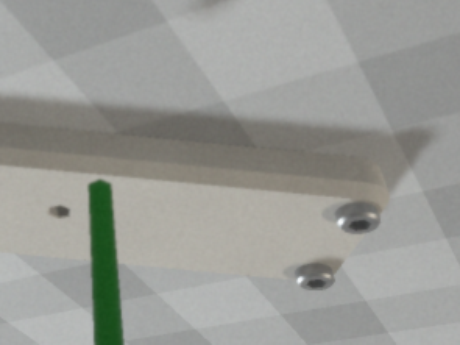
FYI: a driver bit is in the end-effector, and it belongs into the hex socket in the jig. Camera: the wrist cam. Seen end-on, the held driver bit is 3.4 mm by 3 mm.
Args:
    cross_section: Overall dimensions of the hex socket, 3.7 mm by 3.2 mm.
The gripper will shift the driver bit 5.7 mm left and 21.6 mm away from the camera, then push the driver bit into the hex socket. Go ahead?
Not yet. Tilt the driver bit's back end 15 degrees away from the camera, pivoting on its tip. Turn it 9 degrees clockwise, as seen from its back end. Then make that move, and guide it straight in.
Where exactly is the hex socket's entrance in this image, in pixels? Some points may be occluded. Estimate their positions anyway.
[59, 212]
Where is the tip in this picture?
[99, 187]
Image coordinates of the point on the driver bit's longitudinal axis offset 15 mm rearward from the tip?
[106, 300]
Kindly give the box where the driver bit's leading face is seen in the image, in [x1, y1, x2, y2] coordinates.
[88, 178, 111, 197]
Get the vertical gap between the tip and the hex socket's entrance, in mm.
7.5 mm
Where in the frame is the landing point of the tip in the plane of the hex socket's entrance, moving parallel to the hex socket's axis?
[99, 134]
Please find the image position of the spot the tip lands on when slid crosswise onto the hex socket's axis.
[57, 262]
